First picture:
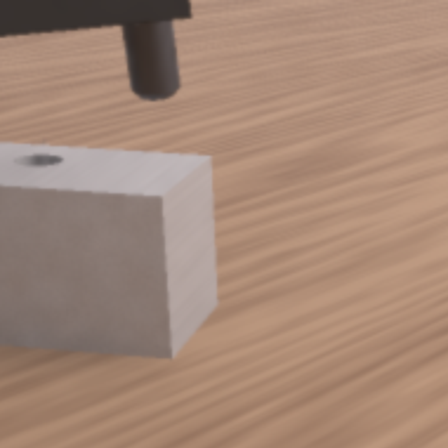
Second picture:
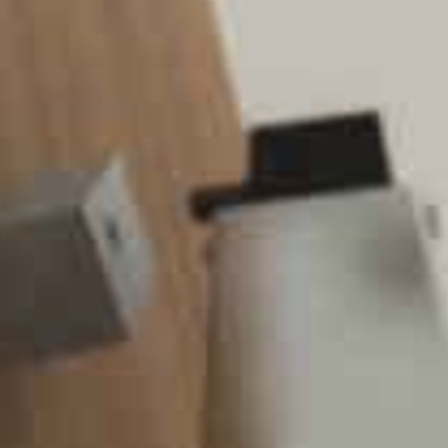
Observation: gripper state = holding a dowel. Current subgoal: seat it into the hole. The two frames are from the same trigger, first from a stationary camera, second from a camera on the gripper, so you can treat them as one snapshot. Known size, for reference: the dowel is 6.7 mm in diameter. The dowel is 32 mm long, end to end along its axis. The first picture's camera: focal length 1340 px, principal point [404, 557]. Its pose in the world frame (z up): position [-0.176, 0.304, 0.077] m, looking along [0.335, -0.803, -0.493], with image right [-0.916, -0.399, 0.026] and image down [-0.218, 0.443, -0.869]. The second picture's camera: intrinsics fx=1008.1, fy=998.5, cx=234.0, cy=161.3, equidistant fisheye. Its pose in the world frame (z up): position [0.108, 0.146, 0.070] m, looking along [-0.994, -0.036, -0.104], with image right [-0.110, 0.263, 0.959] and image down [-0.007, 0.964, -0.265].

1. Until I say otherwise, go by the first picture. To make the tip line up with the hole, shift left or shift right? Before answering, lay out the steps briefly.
Tip at [156, 95], hole at [38, 160]
Gap along the axis ≈ 10.5 mm
Pushed straight in, it lands at [161, 174]
Its miss has a component of 122.1 px right
Scale that way ≈ 7.32 px/mm
Offset = 122.1 / 7.32 = 16.7 mm
Answer: left
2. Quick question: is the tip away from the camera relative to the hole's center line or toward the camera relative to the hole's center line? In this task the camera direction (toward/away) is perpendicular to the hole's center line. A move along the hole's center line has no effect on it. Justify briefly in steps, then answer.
The first picture: tip at [156, 95], hole at [38, 160]
The second picture: tip at [190, 206], hole at [113, 236]
Let g be the gap along the axis, d the offset away from the first picture's camera, and s the offset to the right in the first picture
s ≈ 16.7 mm
In the first picture it looks 7.8 mm out along the axis: 0.97 g + 0.23 d - 0.01 s = 7.8
In the second picture it looks -1.6 mm across the axis (down is positive): -0.81 d - 0.59 s = -1.6
Solving: g = 10.6 mm, d = -10.2 mm
Answer: toward
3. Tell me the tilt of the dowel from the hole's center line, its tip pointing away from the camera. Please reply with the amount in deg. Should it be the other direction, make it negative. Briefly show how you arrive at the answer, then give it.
If it were straight, the dowel would be seen about 79° from end-on
It's seen about 73° from end-on
Its rear end leans 79 - 73 = 6° toward the camera, so its tip points away from the camera
Answer: 6
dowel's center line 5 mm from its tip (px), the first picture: [151, 57]
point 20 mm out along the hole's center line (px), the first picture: [22, 9]
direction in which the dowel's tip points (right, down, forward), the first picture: [0.03, 0.80, 0.60]
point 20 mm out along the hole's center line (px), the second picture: [230, 205]
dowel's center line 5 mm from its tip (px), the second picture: [217, 203]
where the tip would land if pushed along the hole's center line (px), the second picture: [135, 221]
